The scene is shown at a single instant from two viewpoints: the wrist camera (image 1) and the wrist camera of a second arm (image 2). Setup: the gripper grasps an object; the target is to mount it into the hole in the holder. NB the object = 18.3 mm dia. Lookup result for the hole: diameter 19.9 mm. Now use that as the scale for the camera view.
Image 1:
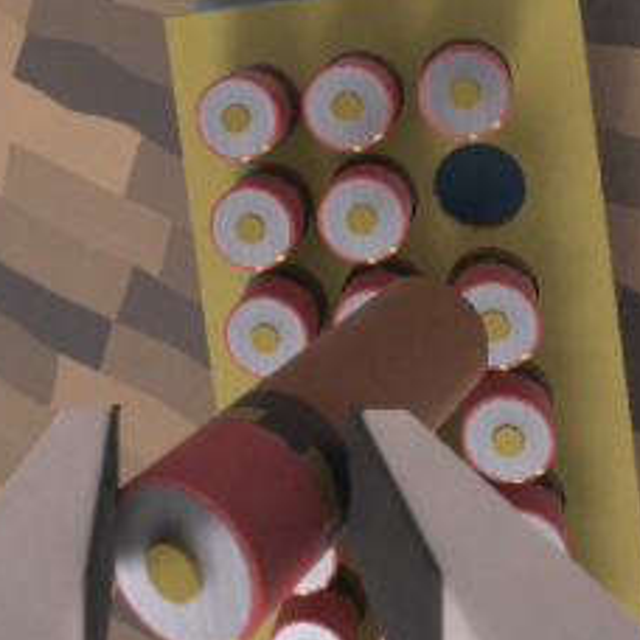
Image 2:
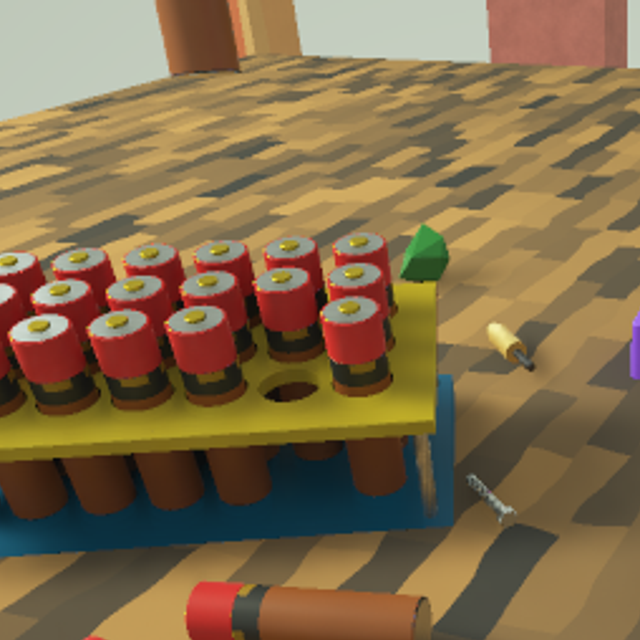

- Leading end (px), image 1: [427, 336]
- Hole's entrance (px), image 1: [479, 187]
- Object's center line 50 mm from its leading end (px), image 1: [255, 495]
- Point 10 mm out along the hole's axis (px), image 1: [479, 195]
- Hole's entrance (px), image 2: [289, 385]
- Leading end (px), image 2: [206, 75]
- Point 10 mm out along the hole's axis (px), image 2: [283, 357]
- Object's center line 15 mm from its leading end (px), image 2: [193, 11]
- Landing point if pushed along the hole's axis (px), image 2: [278, 373]
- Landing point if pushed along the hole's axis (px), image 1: [445, 210]
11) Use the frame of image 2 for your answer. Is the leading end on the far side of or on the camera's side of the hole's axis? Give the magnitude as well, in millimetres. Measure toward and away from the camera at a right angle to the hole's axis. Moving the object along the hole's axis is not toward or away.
Far side, 8.7 mm
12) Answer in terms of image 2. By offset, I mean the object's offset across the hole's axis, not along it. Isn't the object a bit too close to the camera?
No
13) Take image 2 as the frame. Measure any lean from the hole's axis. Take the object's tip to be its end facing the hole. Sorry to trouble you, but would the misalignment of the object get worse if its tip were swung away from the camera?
No
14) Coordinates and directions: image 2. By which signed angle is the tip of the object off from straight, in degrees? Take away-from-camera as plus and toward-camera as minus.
-19°
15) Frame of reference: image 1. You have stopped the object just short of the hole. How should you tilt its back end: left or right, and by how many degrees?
Right, 19°
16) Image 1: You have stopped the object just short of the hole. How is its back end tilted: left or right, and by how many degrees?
Left, 19°
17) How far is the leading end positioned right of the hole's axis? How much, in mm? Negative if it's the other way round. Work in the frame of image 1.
-7.1
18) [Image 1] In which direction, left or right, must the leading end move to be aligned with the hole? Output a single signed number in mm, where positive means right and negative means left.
7.1
